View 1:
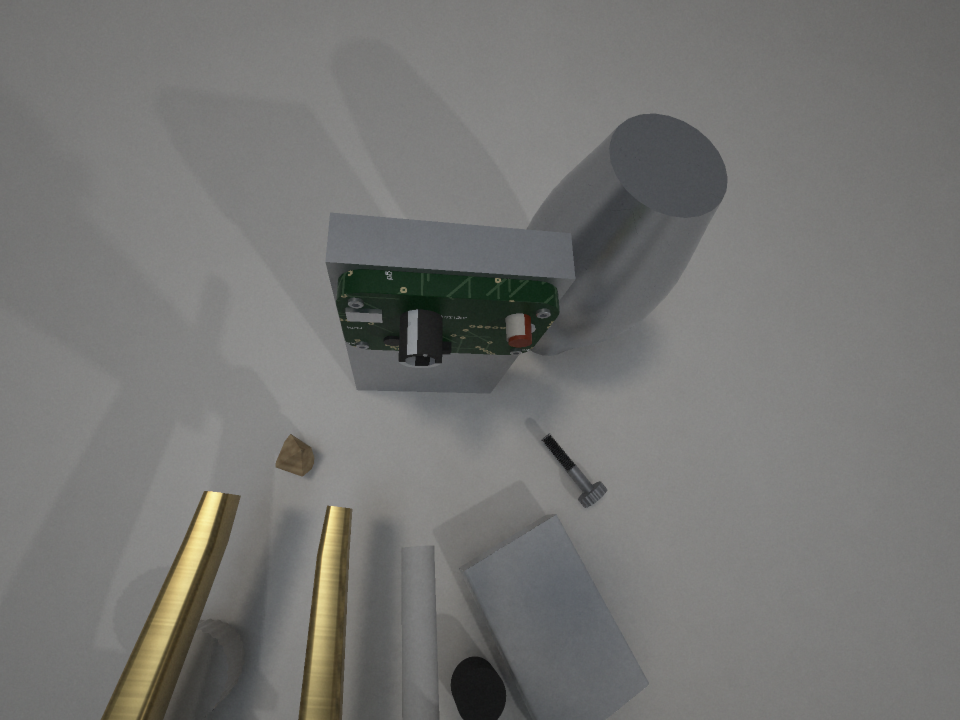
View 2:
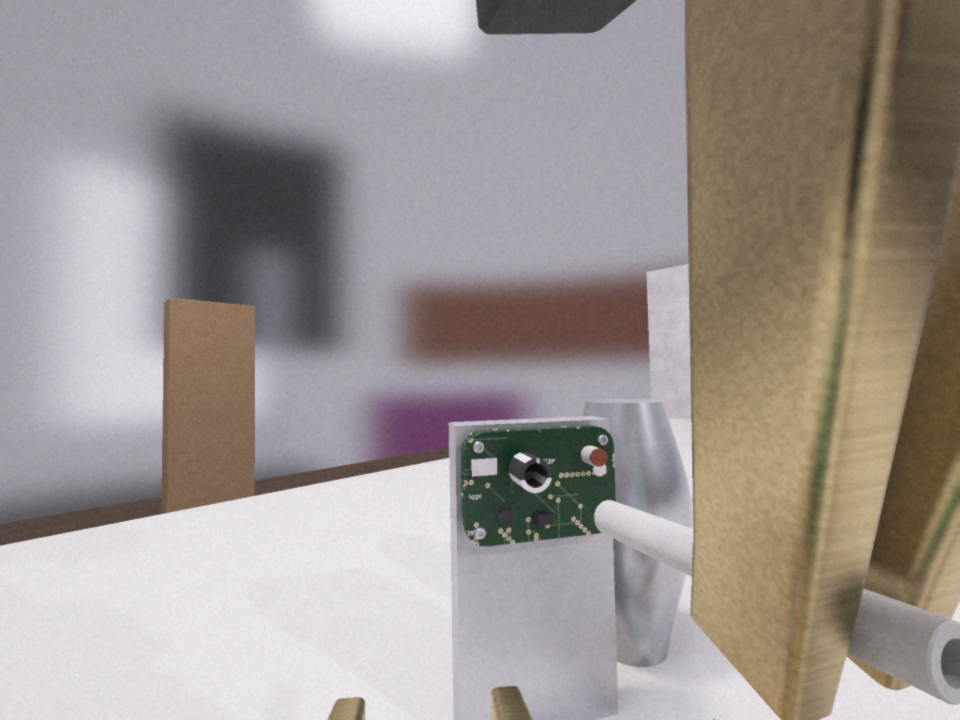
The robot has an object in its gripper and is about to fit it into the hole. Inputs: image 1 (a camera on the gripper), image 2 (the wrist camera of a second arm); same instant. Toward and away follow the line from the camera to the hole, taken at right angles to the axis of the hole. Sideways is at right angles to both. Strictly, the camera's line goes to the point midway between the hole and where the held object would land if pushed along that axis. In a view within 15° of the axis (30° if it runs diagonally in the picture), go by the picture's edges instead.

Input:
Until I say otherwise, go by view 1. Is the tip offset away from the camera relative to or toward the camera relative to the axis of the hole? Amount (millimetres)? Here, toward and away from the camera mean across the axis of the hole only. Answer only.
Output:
0 mm
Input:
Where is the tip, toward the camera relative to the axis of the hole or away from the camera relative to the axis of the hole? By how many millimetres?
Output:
0 mm
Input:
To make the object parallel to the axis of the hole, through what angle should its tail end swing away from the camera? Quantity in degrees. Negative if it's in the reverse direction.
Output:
4
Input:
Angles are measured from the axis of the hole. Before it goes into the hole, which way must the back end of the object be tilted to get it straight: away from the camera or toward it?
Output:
The back end must be tilted 4° away from the camera.
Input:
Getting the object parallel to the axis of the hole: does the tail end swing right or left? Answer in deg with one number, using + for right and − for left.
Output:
-2
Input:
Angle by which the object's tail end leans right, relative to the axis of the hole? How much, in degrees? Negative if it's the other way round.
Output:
2
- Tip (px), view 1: (417, 546)
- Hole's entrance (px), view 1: (420, 361)
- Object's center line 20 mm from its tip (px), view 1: (419, 638)
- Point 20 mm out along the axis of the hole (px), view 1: (419, 431)
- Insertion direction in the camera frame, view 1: [-0.02, -0.94, 0.33]
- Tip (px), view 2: (608, 517)
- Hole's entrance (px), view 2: (535, 475)
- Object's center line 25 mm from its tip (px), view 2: (681, 547)
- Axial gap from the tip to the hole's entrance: 49 mm
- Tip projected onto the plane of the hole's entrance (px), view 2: (536, 475)
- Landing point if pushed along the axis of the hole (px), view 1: (421, 361)
